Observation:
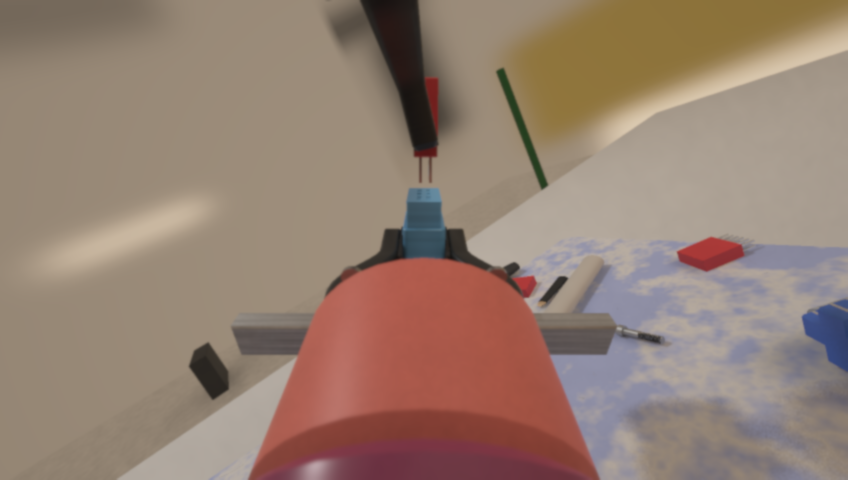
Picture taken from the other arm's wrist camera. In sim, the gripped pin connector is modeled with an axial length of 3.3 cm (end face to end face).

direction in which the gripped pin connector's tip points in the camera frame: [0.00, 0.94, 0.33]
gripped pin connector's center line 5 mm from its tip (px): (425, 165)
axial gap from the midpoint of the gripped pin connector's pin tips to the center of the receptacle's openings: 6.8 mm
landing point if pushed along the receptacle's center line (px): (425, 196)
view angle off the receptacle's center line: 78°
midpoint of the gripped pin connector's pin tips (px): (425, 178)
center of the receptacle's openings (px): (423, 194)
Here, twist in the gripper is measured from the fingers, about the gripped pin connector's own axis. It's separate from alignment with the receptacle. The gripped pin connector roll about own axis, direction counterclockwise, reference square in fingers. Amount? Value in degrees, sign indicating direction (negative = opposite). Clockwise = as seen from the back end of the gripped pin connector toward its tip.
0
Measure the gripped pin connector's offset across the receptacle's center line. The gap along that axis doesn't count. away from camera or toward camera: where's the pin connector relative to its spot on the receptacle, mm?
toward camera, 4.8 mm
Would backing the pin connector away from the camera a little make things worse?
No
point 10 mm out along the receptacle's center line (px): (423, 168)
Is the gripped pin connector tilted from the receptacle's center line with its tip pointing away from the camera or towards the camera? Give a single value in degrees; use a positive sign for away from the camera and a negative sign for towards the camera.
0
